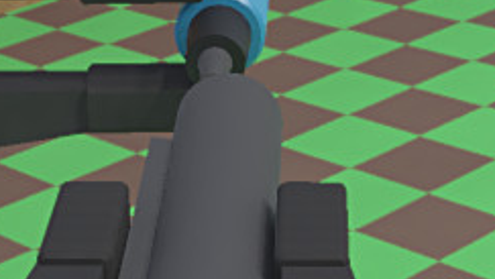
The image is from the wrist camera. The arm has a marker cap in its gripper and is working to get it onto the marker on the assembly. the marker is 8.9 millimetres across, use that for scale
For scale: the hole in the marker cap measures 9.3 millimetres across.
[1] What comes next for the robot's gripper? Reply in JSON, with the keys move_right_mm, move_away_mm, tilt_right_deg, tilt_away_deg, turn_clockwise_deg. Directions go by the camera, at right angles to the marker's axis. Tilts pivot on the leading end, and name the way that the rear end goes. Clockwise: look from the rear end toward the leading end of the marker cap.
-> {"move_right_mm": -2.8, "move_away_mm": 1.7, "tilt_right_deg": 0, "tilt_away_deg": 0, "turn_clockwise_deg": 0}

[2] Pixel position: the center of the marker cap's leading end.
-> (229, 121)

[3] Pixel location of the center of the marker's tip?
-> (212, 83)

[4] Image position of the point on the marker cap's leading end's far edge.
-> (223, 169)

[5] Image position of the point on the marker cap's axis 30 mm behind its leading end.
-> (216, 234)

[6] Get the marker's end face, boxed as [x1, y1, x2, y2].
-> [201, 73, 222, 92]

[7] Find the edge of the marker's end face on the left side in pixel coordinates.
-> (201, 81)

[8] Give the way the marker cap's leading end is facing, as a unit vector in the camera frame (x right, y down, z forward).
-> [0.01, -0.36, 0.93]

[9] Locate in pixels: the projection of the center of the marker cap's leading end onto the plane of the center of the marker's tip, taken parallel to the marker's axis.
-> (235, 74)

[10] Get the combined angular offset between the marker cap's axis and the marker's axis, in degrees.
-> 0 degrees
